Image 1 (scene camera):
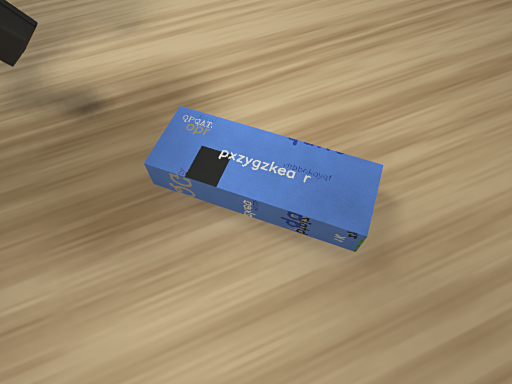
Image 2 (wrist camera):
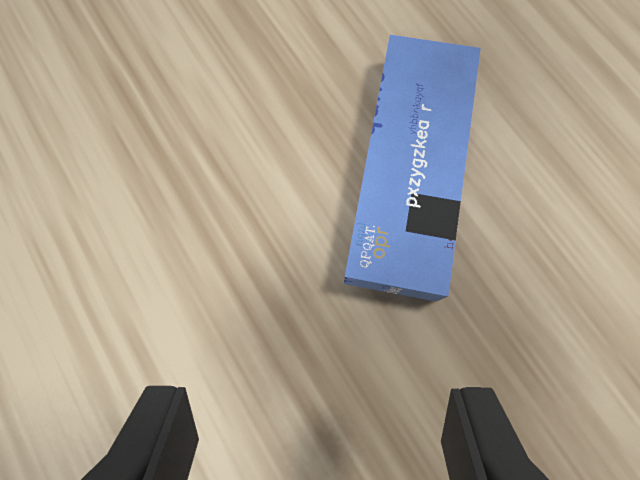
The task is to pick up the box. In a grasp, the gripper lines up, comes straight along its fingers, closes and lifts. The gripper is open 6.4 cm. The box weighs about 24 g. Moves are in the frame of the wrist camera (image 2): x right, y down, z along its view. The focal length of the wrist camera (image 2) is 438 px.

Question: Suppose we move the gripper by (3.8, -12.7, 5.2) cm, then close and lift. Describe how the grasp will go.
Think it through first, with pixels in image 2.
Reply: Open fingertips: (335, 19) and (508, 15)
Their height above the table: 5.4 cm
Way in: clear.
Between the pads: nothing. They close 3.7 cm to the side of it.
Answer: The fingers miss it, and close on air.

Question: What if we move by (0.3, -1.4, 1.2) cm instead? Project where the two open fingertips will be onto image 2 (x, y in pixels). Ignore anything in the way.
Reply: (217, 348) and (444, 349)
